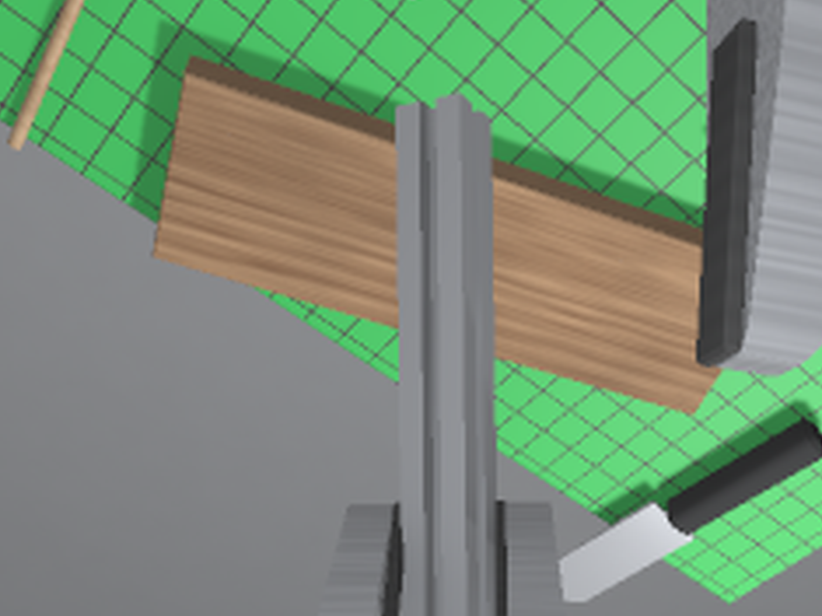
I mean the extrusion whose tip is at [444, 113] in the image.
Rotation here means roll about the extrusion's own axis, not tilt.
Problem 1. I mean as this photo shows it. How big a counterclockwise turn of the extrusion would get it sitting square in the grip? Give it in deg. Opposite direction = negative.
-25

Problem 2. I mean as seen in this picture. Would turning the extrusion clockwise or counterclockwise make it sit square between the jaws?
clockwise
